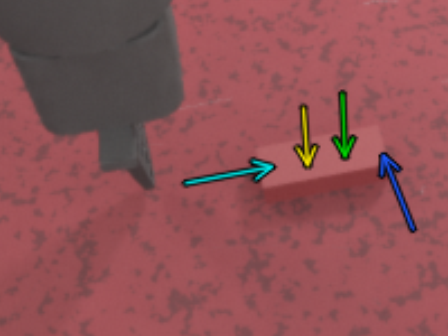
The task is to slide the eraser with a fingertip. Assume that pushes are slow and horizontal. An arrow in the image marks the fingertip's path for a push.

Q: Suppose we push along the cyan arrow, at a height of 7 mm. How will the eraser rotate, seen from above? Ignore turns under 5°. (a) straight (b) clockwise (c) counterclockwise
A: a
